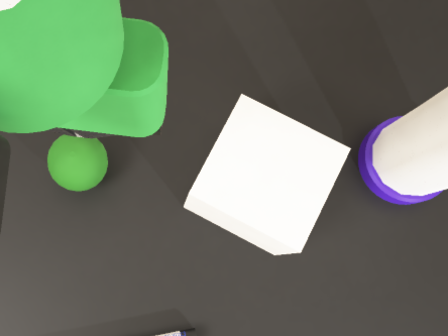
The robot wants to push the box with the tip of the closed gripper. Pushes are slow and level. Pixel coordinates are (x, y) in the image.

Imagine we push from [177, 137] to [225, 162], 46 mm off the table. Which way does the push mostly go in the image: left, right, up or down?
right

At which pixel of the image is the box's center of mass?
[259, 180]

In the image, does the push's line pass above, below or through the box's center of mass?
Through it

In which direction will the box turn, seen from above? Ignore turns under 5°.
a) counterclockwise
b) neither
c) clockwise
b
